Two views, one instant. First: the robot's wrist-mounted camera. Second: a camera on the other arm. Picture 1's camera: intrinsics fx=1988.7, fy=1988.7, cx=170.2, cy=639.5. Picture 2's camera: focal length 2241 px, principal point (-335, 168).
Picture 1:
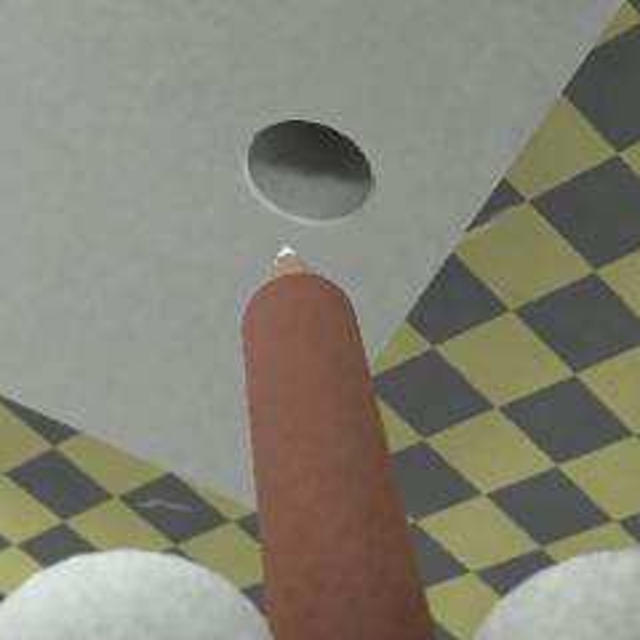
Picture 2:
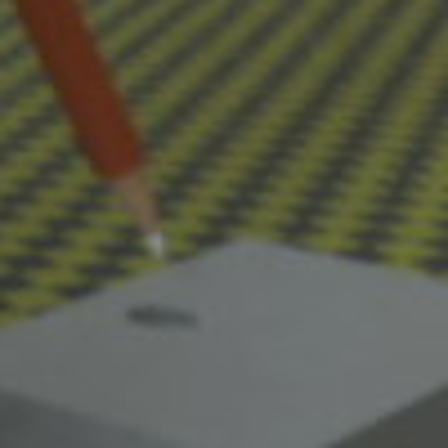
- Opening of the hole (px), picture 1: (307, 174)
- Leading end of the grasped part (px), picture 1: (286, 251)
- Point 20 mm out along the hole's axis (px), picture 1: (244, 349)
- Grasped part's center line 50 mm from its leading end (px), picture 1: (327, 498)
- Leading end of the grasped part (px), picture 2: (162, 255)
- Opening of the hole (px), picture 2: (164, 315)
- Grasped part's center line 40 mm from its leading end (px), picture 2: (67, 51)
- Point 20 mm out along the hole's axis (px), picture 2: (170, 186)
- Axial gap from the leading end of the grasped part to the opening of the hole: 9.4 mm
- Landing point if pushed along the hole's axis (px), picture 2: (159, 316)
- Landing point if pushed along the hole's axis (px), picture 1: (314, 172)
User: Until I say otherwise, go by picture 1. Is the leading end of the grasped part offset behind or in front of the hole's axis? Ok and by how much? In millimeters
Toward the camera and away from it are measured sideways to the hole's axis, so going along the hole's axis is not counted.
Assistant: In front, 0.5 mm
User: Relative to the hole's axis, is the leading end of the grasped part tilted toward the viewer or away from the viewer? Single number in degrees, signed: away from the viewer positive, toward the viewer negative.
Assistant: 32
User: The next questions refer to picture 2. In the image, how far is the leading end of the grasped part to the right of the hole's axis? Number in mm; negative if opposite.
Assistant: -0.6
